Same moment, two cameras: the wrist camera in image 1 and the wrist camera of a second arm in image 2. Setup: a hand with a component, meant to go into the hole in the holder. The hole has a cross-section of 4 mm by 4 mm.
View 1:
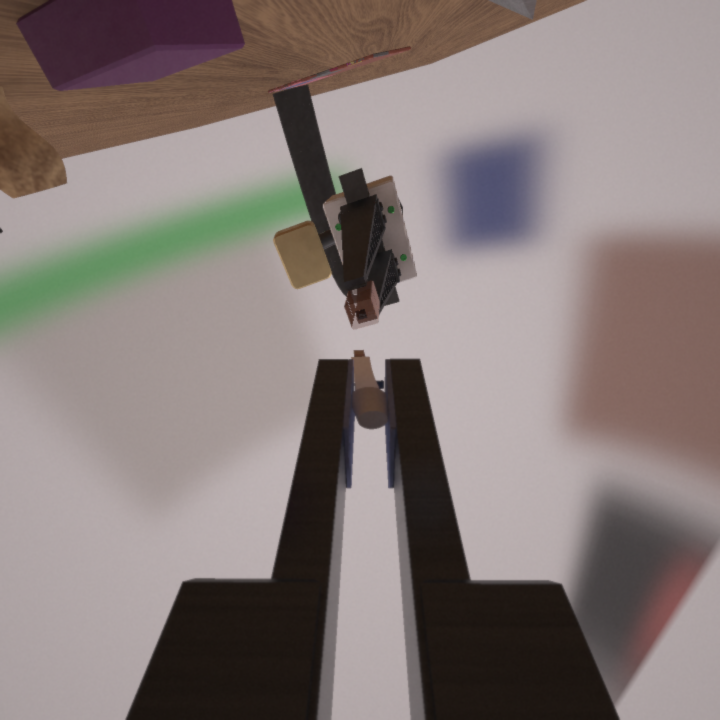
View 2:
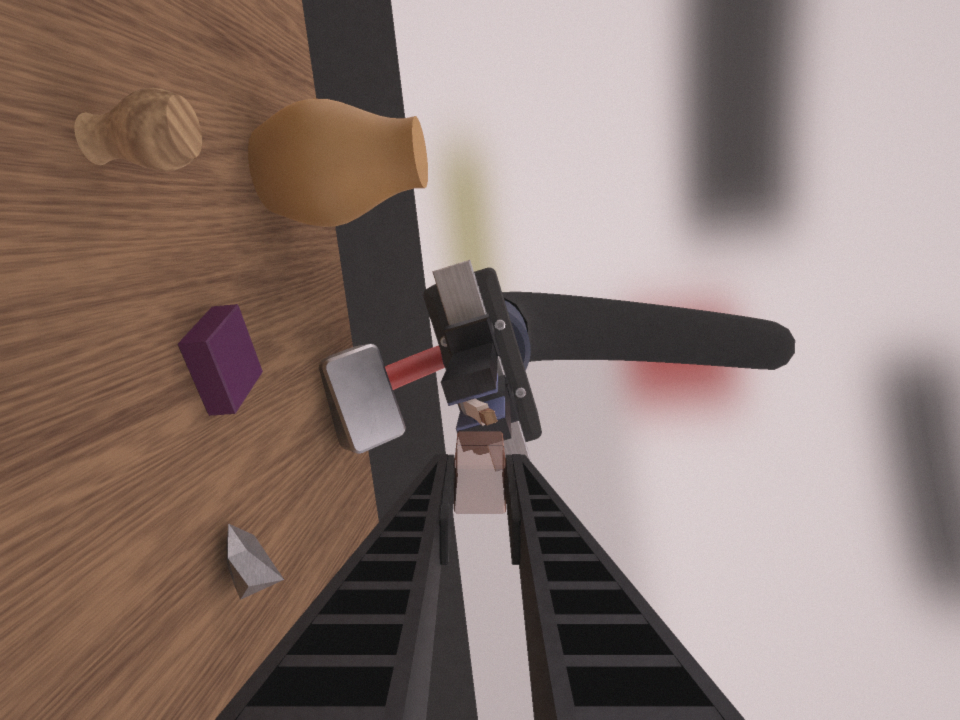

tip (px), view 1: (358, 354)
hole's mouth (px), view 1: (361, 314)
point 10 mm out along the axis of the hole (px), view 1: (359, 324)
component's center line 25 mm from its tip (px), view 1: (363, 377)
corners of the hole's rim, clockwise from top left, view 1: (355, 311), (364, 308), (367, 317), (358, 320)
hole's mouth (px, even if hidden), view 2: (480, 452)
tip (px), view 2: (490, 418)
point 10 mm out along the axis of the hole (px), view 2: (480, 439)
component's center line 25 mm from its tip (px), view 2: (476, 409)
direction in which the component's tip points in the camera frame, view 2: [0.18, 0.03, -0.98]
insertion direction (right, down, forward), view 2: [0.00, 0.22, -0.98]
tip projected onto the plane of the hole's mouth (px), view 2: (492, 452)
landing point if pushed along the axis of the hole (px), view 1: (363, 321)

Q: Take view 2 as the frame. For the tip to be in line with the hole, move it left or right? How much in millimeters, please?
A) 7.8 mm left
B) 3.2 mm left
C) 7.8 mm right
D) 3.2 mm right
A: B

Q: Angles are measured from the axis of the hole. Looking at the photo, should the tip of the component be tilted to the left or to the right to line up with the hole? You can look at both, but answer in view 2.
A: To the left.

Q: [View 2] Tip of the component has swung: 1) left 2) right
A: 2

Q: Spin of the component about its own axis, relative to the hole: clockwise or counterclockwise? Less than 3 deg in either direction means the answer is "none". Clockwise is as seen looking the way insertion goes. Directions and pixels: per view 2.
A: clockwise

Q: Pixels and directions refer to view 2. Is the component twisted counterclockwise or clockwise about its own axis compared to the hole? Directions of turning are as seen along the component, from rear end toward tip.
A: clockwise

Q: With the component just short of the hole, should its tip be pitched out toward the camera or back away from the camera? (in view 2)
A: Back away from the camera

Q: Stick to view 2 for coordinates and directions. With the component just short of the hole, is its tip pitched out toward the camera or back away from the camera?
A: Out toward the camera
